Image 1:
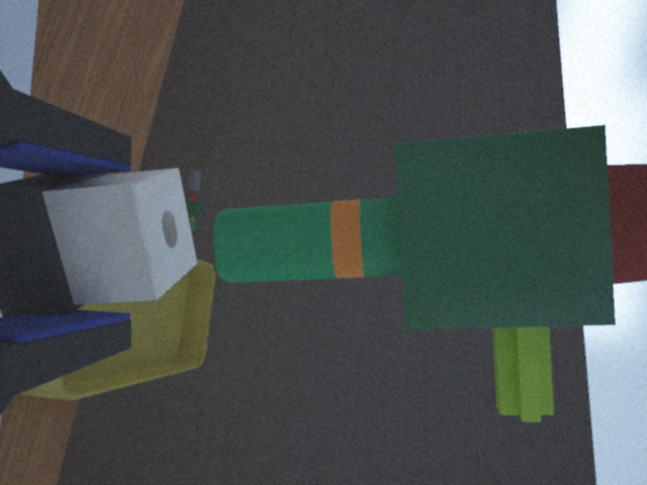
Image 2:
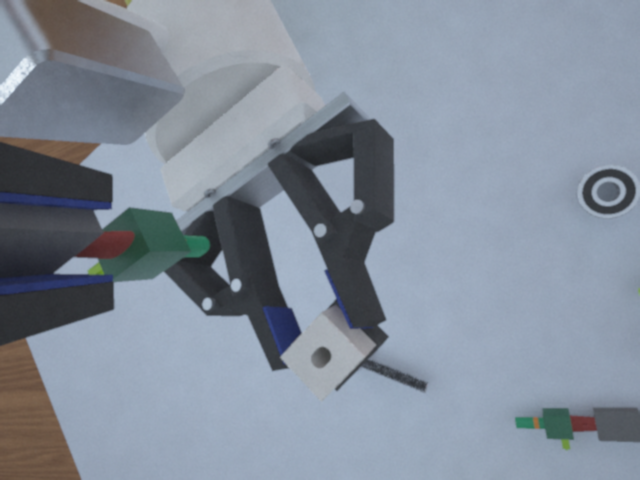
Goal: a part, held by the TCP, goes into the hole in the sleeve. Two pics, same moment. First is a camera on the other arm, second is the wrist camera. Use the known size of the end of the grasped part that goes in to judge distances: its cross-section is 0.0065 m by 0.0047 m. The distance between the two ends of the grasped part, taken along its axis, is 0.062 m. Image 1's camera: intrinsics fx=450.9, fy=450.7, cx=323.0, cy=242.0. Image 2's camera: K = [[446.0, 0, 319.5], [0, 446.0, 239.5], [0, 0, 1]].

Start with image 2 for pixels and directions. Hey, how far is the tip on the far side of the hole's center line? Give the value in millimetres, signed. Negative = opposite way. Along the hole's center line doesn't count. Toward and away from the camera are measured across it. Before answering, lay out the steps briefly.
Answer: Image 2: tip at (200, 246), hole at (321, 357)
Image 1: tip at (224, 246), hole at (169, 229)
Let g be the gap along the axis, d the offset away from image 2's camera, and s the offset downward in image 2
s ≈ -41.9 mm
In image 2 it looks 8.3 mm out along the axis: 0.4 g + 0.85 d + 0.33 s = 8.3
In image 1 it looks 4.5 mm out along the axis: 0.9 g - 0.12 d + 0.42 s = 4.5
Solving: g = 26.4 mm, d = 13.6 mm
So: +13.6
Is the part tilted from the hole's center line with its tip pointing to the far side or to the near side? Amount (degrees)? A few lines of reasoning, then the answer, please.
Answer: Tip at (200, 246)
50 mm back along its center line: (25, 243)
If it were straight, that would be at (33, 252)
The difference has a component of 5.7 px to the far side
At about 4.46 px/mm, that's 5.7 / 4.46 = 1.3 mm
Its rear end leans asin(1.3 / 50) = 1° that way, so its tip points to the near side
So: near side, 1°
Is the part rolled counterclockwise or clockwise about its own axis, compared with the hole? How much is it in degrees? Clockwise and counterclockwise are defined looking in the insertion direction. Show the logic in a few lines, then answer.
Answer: Across its tip, its midline runs from (197, 239) to (204, 254)
Matched to the hole, that would run from (195, 241) to (205, 252)
So it's rolled about 16° clockwise
So: clockwise, 16°
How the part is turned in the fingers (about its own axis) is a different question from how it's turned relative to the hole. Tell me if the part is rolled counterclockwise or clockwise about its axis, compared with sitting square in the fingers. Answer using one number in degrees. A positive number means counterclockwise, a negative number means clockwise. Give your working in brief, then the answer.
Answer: Across its tip, its midline runs from (197, 239) to (204, 254)
Square in the fingers, that would run from (200, 238) to (200, 255)
So it's rolled about 31° counterclockwise
So: +31
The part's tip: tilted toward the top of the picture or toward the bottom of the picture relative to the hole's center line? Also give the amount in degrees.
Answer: down, 2°
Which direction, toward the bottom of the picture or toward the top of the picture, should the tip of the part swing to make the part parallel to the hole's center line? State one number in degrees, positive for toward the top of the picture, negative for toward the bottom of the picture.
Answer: +2
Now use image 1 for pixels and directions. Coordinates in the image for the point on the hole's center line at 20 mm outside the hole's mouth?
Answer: (270, 221)
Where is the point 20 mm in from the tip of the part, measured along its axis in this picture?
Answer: (455, 233)
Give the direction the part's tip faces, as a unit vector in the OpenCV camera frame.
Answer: [-0.98, 0.05, 0.17]
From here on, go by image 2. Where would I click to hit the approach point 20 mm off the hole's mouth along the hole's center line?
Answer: (297, 376)
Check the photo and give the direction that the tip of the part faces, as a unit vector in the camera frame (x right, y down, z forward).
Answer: [0.36, 0.03, 0.93]
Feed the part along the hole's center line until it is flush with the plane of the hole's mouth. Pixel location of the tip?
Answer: (245, 245)
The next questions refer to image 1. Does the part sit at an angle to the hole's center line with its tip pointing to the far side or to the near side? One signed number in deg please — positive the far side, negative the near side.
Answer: +3
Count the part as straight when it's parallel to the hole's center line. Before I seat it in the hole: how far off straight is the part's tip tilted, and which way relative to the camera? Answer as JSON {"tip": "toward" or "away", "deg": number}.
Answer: {"tip": "away", "deg": 3}
